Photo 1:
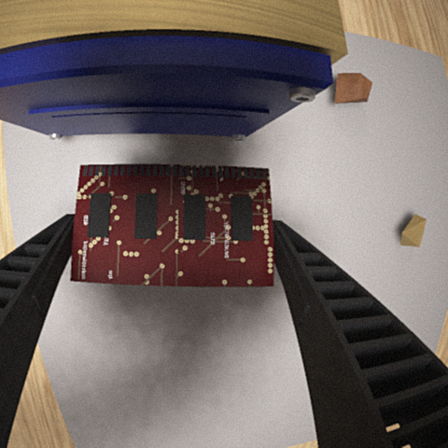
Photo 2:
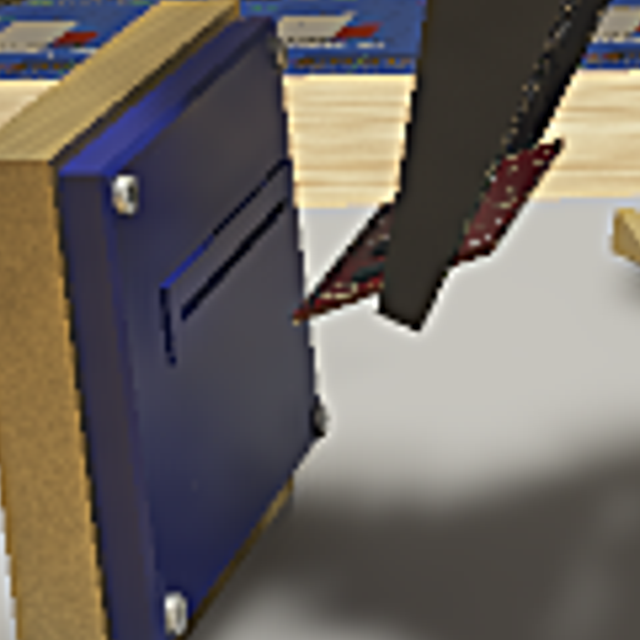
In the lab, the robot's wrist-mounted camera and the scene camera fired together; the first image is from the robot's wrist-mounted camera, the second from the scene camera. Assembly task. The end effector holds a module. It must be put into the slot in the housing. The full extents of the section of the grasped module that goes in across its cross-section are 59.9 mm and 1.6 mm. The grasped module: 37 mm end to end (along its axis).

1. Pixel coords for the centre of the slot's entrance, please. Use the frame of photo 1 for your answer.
(146, 112)
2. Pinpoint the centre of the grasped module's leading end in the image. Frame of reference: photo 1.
(174, 165)
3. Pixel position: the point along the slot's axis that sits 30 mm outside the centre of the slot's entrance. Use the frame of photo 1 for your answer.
(143, 211)
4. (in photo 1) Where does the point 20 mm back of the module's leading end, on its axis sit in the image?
(173, 228)
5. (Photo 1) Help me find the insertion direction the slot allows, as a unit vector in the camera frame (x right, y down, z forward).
[0.02, -0.99, -0.16]
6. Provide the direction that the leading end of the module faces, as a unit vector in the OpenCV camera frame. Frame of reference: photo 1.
[0.03, -0.98, 0.19]
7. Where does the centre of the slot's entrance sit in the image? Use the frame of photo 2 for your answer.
(235, 257)
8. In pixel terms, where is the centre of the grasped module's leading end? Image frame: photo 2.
(339, 261)
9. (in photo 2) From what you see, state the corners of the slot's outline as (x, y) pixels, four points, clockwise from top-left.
(283, 197), (285, 210), (182, 323), (181, 309)
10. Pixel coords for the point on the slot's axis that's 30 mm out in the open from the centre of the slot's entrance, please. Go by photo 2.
(405, 258)
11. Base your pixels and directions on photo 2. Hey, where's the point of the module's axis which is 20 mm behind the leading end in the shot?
(442, 224)
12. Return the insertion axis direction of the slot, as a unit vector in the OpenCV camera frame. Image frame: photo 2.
[-0.92, 0.07, 0.39]
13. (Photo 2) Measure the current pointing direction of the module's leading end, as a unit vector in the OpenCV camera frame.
[-0.83, 0.40, 0.39]
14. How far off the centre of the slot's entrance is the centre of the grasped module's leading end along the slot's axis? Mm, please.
15.7 mm
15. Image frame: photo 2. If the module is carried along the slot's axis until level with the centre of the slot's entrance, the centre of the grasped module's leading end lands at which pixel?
(252, 261)
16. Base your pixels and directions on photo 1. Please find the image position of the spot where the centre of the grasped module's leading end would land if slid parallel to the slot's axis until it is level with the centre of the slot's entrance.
(175, 115)
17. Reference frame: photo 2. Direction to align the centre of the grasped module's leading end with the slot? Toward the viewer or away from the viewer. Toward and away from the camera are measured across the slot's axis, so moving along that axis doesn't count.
toward
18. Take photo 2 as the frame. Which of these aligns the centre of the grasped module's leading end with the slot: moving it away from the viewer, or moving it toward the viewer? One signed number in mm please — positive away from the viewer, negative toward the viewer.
-9.5
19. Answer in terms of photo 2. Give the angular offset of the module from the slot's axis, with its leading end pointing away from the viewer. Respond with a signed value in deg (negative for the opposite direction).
+6.0
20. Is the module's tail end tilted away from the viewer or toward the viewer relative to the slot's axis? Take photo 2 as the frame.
toward
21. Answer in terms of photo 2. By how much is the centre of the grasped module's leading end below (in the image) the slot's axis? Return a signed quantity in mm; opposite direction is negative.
+0.7
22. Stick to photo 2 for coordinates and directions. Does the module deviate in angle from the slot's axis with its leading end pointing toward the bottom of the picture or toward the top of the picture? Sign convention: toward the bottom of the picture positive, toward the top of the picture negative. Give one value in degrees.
+18.8
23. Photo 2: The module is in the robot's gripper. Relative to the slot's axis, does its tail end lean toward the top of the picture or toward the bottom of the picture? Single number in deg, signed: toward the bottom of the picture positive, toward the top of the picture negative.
-18.8
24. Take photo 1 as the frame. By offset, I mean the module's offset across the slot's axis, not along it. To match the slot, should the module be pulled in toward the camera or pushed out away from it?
Pulled in
